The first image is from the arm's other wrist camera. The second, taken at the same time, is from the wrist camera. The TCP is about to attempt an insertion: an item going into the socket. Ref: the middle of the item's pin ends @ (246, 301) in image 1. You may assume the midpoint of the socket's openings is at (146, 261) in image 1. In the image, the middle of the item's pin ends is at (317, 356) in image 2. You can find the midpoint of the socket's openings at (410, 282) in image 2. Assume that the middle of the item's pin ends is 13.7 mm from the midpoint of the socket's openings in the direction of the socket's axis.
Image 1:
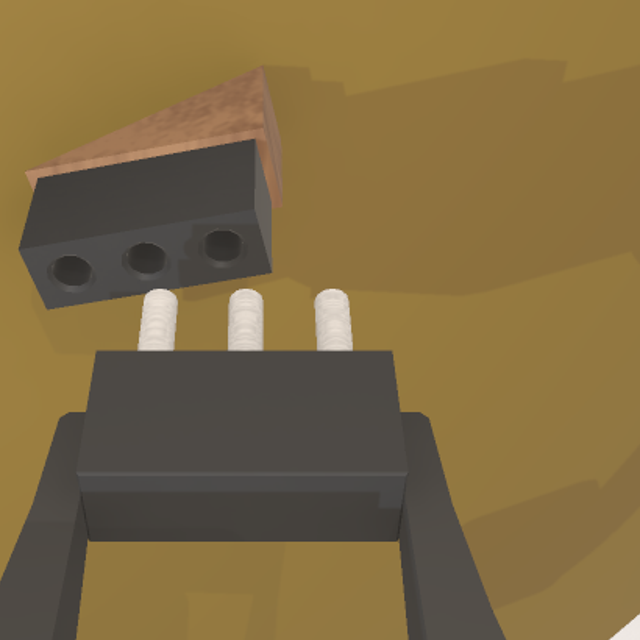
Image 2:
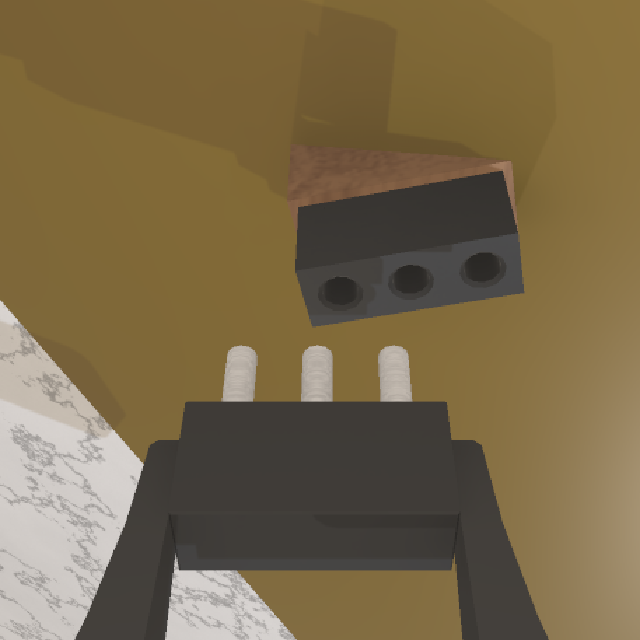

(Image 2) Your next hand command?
Twist the item 12° counterclockwise, as seen from its rear end. Shift the item 15.7 mm right and 3.3 mm towards the camera. Then push it straight in.

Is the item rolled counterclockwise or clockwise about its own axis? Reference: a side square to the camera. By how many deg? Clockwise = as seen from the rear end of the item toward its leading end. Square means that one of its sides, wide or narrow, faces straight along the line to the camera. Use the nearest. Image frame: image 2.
1° counterclockwise
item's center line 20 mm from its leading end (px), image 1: (244, 407)
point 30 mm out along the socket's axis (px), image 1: (127, 407)
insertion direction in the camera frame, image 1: [0.00, -0.67, 0.74]
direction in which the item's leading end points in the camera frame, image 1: [0.00, -0.67, 0.74]
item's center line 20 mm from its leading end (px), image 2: (316, 451)
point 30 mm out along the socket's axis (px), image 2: (424, 412)
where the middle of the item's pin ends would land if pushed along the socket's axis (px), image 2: (318, 301)
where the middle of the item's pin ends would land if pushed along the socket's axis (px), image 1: (247, 240)
